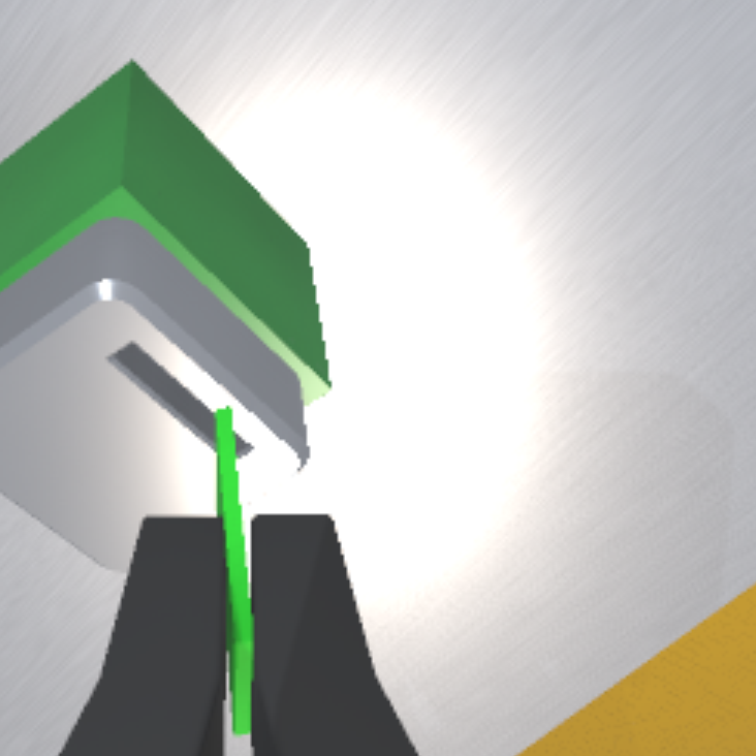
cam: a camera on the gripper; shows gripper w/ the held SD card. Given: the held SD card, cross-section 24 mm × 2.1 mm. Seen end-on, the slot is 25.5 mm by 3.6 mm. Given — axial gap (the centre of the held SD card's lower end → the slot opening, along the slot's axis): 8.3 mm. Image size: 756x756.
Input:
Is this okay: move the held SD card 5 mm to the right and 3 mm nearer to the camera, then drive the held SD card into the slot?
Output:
Not yet. That move goes the wrong way. Tilt the held SD card's tail end 2 deg to the left and 10 deg nearer to the camera, pivoting on its leading end. Roll it 39 deg anticlockwise, as seen from its tail end. Shift the held SD card 5 mm to the left and 3 mm nearer to the camera. Then push it straight in.
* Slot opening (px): (183, 405)
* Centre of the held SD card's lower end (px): (223, 460)
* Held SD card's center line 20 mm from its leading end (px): (234, 596)
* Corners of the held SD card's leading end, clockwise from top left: (215, 406), (231, 405), (230, 509), (215, 510)
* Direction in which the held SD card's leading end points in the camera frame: [-0.10, -0.68, 0.72]
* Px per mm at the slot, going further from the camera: 5.3
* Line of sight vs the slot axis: 42 deg
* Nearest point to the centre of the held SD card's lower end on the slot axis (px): (183, 447)
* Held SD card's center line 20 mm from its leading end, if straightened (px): (228, 580)
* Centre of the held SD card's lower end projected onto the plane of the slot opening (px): (221, 418)
